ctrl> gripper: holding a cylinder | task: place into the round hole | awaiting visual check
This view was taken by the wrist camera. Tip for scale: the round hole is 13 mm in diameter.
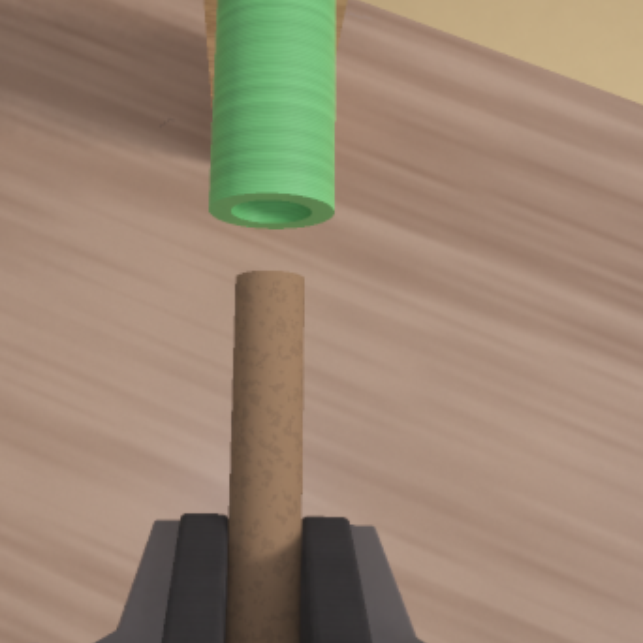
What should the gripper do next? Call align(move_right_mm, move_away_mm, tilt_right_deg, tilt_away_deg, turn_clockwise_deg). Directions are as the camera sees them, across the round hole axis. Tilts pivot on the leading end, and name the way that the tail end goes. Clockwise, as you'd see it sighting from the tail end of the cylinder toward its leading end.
align(-0.1, -0.9, 0, 0, 0)
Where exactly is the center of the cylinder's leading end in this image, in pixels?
[270, 278]
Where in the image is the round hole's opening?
[271, 212]
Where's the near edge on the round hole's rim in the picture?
[271, 200]
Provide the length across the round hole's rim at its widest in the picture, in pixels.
80 px
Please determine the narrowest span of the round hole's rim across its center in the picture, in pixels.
23 px
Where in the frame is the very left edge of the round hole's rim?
[231, 211]
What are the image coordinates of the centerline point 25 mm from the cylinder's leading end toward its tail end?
[266, 438]
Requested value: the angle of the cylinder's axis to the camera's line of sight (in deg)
77 degrees
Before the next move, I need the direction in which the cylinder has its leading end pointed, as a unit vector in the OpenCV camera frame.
[0.03, -0.97, 0.26]
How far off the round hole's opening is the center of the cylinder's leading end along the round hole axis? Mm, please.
11 mm
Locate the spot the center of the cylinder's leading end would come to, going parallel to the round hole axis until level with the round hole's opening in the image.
[271, 213]
